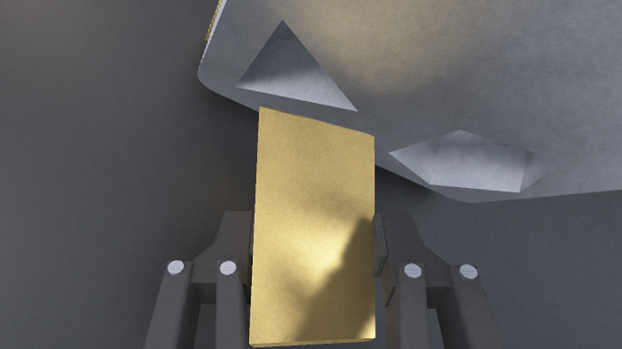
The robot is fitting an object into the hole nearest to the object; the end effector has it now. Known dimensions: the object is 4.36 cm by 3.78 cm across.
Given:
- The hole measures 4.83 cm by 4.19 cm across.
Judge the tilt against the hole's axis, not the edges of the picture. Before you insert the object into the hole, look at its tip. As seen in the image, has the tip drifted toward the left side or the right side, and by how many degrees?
The left side, 13.7 degrees
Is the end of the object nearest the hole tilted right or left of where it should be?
left
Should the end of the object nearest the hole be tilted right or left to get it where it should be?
right
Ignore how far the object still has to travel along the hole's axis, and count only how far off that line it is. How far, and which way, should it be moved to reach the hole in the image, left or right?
8.6 mm left
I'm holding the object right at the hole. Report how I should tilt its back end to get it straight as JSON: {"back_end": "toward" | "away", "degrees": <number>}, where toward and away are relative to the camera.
{"back_end": "away", "degrees": 2.1}
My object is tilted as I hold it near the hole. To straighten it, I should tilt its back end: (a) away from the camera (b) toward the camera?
a
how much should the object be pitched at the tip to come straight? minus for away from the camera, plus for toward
+2.1°
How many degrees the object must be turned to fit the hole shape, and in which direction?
25.6° clockwise
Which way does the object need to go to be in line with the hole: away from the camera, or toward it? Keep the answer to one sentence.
It needs to go toward the camera.
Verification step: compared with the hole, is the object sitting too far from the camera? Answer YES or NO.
YES
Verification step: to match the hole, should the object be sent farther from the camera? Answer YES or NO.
NO
